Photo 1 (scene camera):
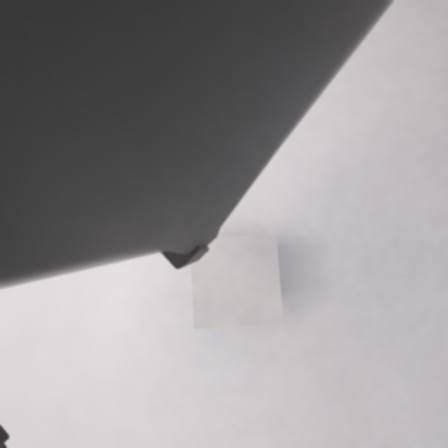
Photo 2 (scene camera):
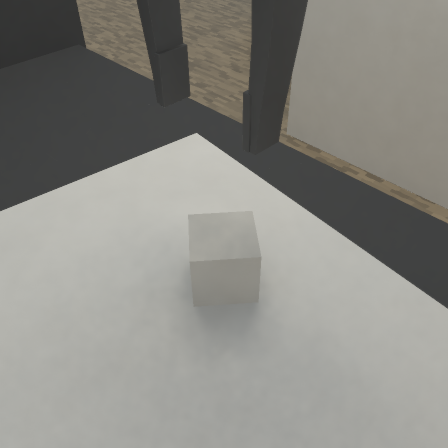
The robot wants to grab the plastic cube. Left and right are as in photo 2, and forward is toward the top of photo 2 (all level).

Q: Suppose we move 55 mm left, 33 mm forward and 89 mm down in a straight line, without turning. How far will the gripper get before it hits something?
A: All the way
